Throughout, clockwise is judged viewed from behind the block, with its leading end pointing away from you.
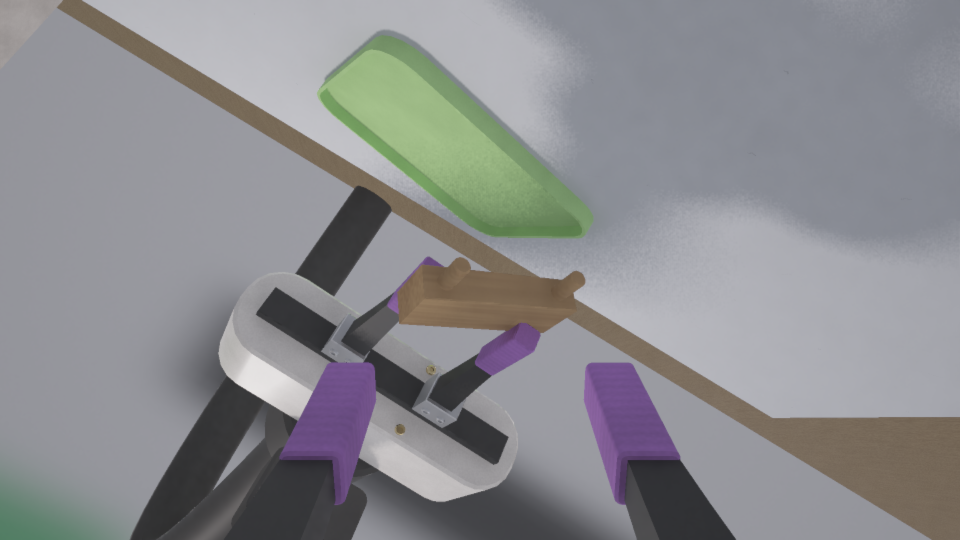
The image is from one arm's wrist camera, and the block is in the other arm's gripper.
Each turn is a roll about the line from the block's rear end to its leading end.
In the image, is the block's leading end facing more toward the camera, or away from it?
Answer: toward

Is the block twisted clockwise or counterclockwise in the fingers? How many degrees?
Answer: 32° clockwise
